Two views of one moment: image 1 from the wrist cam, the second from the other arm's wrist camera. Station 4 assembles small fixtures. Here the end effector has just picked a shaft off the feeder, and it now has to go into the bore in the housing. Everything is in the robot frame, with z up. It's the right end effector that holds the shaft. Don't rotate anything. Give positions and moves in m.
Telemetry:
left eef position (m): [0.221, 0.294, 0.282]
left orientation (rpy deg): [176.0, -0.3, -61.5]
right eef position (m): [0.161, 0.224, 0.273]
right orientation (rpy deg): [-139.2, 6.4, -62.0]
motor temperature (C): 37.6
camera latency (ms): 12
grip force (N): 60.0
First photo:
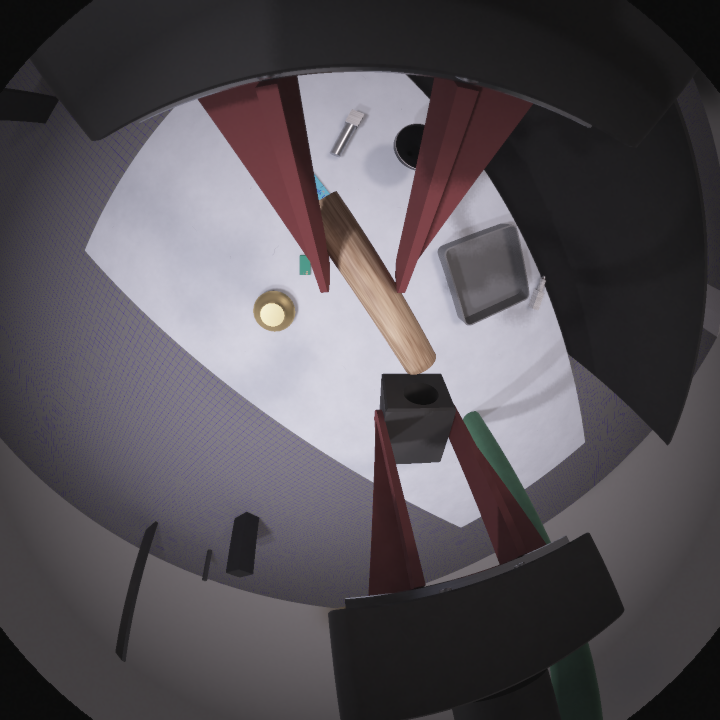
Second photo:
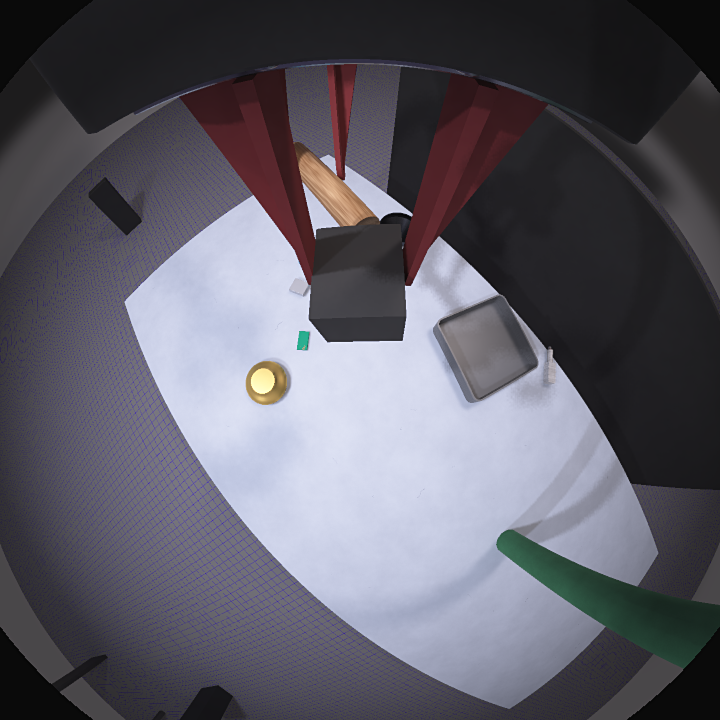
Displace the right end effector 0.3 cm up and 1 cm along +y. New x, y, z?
[0.161, 0.234, 0.276]

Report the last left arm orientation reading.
[176.0, -0.3, -61.5]
